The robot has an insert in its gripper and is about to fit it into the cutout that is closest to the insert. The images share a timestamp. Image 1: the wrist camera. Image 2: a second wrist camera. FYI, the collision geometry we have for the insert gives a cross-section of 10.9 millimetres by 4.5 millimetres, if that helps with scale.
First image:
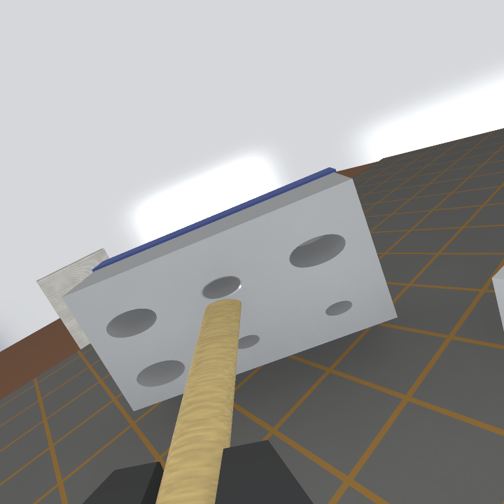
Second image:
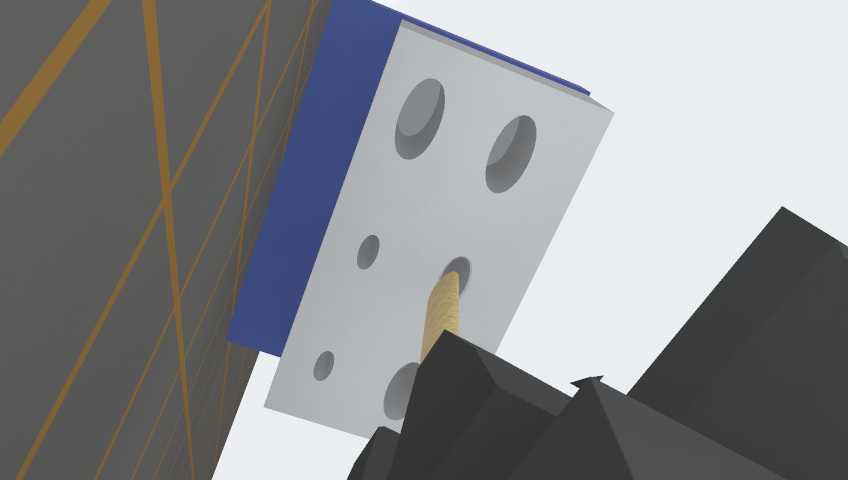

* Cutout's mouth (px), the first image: (221, 288)
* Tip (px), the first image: (223, 306)
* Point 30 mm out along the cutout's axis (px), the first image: (209, 341)
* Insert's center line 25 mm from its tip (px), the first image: (213, 367)
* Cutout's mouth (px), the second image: (453, 282)
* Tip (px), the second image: (443, 292)
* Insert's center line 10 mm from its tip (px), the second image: (441, 311)
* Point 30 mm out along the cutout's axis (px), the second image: (463, 353)
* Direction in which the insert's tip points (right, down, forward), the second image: [0.06, -0.29, 0.95]
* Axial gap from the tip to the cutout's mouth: 7.1 mm
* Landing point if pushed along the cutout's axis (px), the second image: (441, 278)
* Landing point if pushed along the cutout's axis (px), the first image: (225, 296)
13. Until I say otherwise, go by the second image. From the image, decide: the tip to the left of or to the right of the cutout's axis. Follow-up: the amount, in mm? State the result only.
Left, 2.5 mm
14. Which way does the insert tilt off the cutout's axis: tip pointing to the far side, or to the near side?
Far side
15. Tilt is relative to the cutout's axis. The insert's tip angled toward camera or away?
away
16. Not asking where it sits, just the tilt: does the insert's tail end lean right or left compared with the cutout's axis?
Left
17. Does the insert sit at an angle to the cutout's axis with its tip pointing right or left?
Right
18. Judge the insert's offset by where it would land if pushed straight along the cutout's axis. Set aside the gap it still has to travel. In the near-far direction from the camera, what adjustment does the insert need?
Move it farther from the camera.
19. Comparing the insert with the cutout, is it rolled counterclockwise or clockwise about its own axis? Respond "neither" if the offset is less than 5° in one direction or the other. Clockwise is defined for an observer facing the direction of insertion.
Clockwise
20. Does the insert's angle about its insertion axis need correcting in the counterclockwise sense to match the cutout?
Yes.
